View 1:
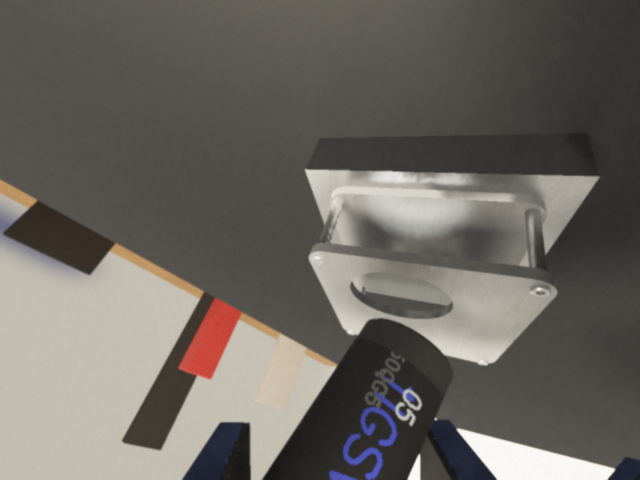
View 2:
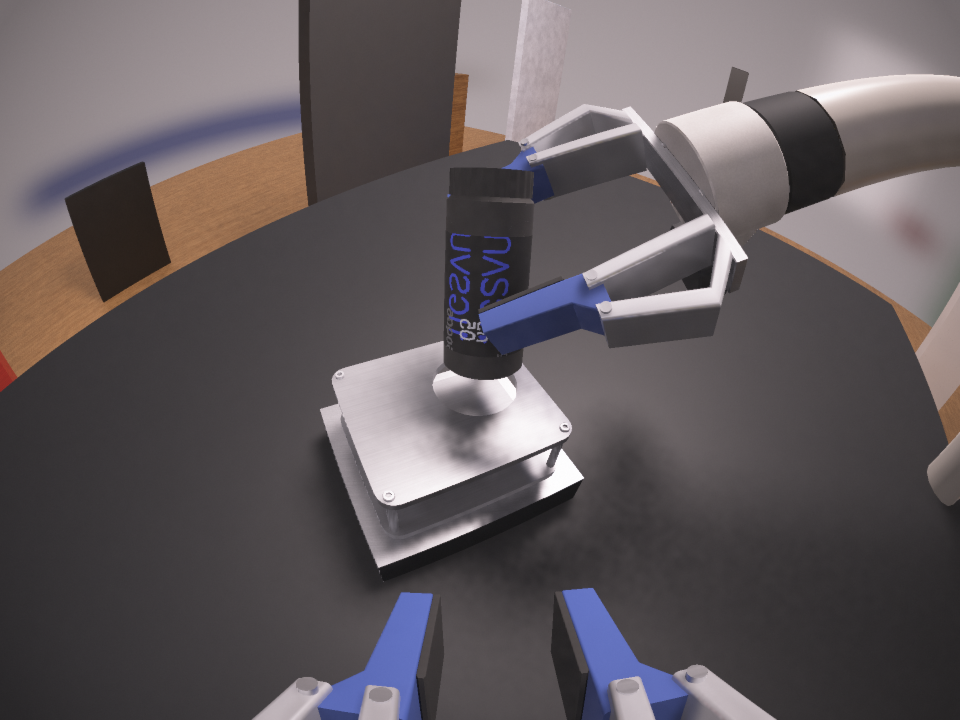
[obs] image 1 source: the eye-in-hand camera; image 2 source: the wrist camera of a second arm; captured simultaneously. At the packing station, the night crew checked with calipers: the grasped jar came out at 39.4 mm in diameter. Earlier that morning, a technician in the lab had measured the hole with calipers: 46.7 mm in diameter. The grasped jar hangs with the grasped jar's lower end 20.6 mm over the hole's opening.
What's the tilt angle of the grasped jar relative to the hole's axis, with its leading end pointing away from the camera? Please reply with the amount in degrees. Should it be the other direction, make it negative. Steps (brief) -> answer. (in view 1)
If it were straight, the grasped jar would be seen about 74° from end-on
It's seen about 69° from end-on
Its tail end leans 74 - 69 = 5° towards the camera, so its leading end points away from the camera
Final answer: 5
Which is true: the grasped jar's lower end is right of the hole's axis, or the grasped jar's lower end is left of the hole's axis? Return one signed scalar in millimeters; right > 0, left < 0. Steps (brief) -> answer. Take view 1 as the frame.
Leading end at (407, 346), hole at (398, 298)
Gap along the axis ≈ 20.6 mm
Pushed straight in, it lands at (414, 302)
Its miss has a component of 16.0 px right
Scale that way ≈ 2.26 px/mm
Offset = 16.0 / 2.26 = 7.1 mm
Final answer: 7.1
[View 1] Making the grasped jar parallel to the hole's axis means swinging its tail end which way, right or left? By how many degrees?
19° right
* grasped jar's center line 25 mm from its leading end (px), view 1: (378, 399)
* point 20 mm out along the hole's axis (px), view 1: (391, 340)
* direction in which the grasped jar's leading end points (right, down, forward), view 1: [0.60, -0.66, 0.46]
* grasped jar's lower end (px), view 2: (482, 364)
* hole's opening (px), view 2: (475, 383)
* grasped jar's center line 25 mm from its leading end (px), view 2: (484, 317)
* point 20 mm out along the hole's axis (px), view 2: (478, 356)
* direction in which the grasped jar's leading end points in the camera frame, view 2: [-0.04, 0.92, 0.40]
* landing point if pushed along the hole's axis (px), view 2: (478, 392)
